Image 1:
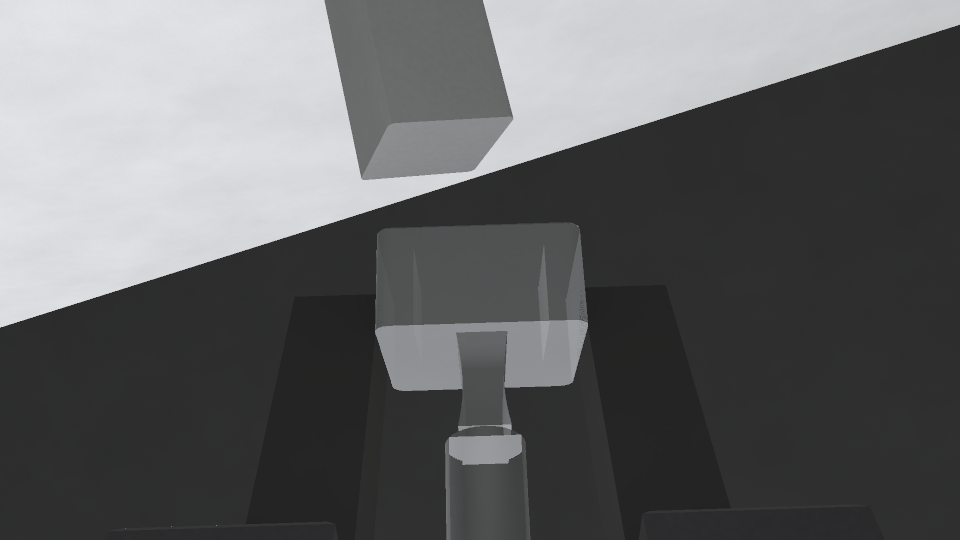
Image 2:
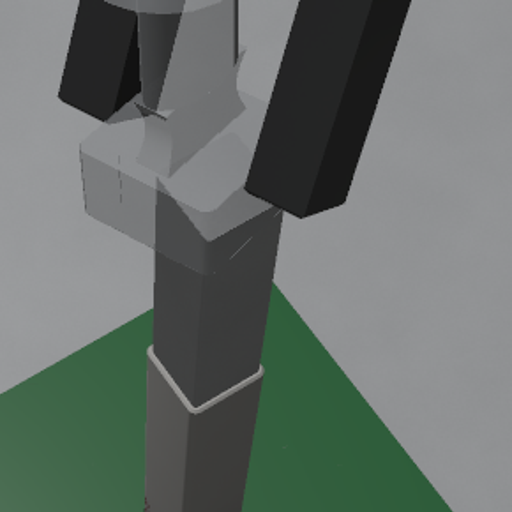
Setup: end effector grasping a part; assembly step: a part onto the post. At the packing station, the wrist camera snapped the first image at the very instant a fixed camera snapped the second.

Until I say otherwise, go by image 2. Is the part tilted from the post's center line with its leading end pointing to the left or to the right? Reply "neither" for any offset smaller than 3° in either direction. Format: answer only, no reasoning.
right
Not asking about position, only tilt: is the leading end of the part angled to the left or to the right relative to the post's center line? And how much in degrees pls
4° right
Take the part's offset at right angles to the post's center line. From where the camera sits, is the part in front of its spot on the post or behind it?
in front
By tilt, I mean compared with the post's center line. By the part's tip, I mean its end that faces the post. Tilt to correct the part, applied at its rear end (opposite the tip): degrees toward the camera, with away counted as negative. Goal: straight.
14°
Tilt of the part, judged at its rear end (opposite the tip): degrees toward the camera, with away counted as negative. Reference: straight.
-14°
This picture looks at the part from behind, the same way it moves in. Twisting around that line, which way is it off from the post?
Counterclockwise.
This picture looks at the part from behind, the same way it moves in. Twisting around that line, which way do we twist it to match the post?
Clockwise.
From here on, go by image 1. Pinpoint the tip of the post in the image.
(435, 149)
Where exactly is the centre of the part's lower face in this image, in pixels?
(479, 267)
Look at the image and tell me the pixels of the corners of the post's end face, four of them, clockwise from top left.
(389, 123), (515, 116), (473, 171), (360, 180)
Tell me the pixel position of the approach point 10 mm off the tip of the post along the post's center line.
(451, 219)
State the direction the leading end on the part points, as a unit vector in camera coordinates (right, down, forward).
[-0.03, -0.91, 0.42]
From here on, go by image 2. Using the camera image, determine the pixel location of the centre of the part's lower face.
(193, 199)
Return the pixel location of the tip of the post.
(221, 185)
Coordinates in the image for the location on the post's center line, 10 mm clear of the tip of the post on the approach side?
(223, 152)
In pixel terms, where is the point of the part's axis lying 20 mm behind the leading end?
(191, 103)
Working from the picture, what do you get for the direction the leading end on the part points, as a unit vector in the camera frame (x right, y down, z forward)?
[0.04, 0.63, 0.78]
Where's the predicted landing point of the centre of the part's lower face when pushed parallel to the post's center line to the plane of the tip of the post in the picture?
(190, 243)
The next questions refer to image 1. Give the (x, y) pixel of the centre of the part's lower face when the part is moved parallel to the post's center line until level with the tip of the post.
(458, 179)
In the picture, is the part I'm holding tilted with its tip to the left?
No
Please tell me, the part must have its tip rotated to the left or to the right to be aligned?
To the left.
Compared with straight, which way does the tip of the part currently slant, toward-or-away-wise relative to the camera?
Away from the camera
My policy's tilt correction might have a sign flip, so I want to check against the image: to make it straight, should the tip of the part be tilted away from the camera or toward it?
The tip should be tilted toward the camera.
